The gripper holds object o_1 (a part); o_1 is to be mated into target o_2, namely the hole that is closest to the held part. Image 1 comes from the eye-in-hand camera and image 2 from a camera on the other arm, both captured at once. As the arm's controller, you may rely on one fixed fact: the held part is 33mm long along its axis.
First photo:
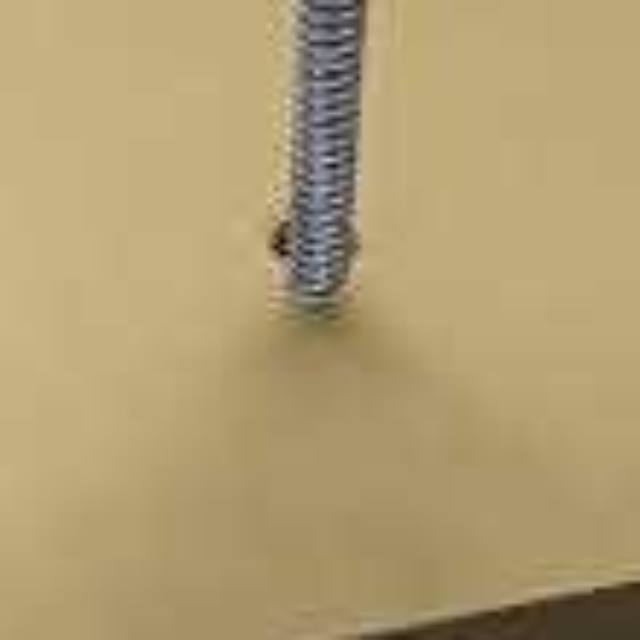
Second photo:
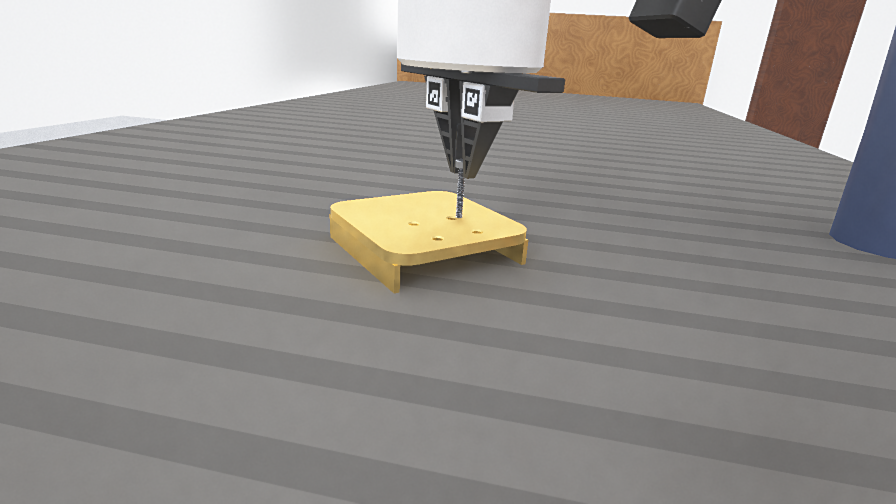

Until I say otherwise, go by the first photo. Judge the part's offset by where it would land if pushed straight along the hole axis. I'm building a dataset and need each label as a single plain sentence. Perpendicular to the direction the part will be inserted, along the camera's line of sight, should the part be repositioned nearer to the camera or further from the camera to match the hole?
It should be repositioned further from the camera.
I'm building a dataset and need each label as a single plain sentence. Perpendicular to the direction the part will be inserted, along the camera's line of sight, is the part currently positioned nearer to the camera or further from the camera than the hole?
It is positioned nearer to the camera.
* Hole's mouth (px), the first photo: (316, 231)
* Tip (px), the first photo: (316, 281)
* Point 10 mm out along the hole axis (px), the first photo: (324, 85)
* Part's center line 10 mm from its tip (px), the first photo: (325, 137)
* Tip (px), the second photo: (458, 217)
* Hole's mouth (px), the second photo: (451, 217)
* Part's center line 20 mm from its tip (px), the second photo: (461, 182)
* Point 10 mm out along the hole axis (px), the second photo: (452, 200)
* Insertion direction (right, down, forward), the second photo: [-0.06, 0.93, 0.37]
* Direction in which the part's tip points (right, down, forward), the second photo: [-0.06, 0.93, 0.37]
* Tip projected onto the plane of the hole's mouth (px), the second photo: (458, 217)
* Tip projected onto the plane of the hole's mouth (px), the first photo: (316, 283)
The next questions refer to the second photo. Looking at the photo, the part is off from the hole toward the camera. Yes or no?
No
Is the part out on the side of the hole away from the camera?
Yes
